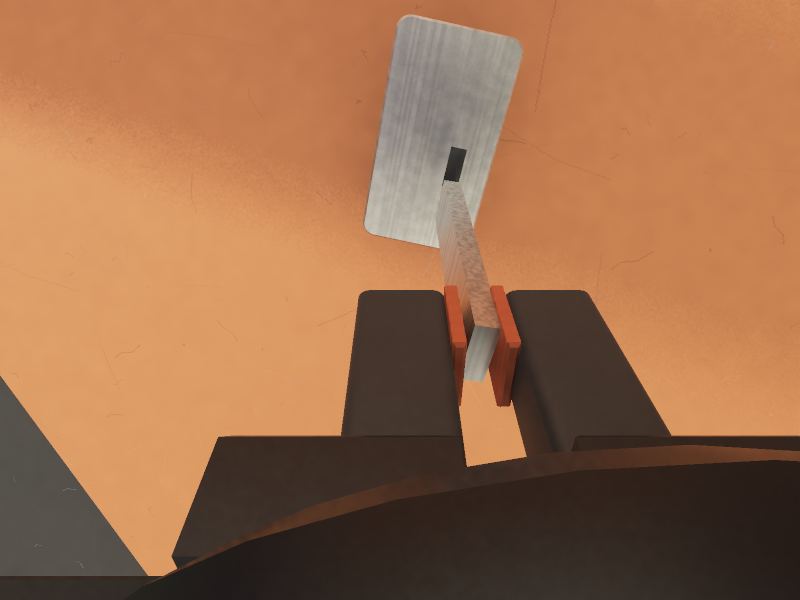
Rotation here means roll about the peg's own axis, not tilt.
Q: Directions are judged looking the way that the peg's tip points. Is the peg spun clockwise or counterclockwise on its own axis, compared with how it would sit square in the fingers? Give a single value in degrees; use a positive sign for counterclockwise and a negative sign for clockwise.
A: -9
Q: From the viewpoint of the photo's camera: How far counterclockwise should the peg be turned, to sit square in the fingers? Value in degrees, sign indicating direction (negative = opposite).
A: +9
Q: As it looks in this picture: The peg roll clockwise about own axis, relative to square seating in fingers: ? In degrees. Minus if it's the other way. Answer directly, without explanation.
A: +9
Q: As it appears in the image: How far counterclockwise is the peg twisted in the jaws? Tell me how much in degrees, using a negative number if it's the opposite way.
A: -9
